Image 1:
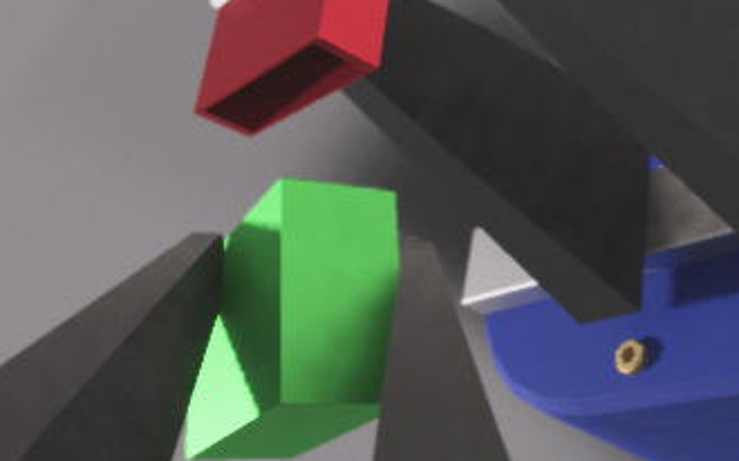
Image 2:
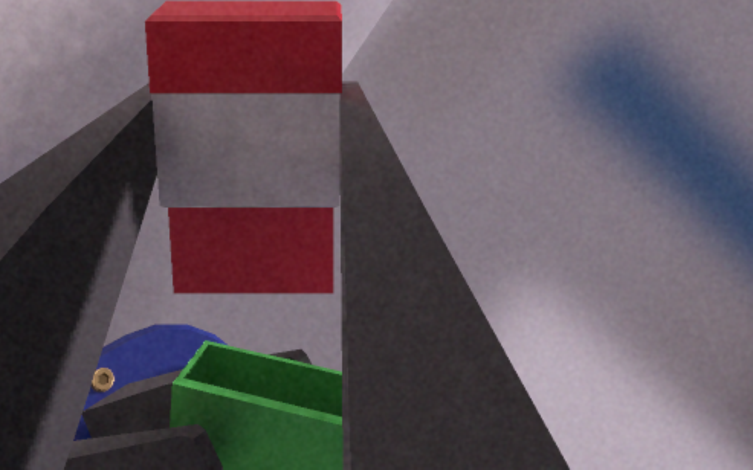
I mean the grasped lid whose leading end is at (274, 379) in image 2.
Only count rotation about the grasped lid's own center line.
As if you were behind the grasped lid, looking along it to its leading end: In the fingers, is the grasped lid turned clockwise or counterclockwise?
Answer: Clockwise
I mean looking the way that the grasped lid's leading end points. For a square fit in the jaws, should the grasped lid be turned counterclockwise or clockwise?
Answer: Counterclockwise
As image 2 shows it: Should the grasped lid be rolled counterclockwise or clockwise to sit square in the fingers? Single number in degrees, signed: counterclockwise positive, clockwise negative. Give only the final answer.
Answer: -27
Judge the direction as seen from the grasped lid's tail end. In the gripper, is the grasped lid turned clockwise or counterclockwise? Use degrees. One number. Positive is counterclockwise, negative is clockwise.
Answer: -27
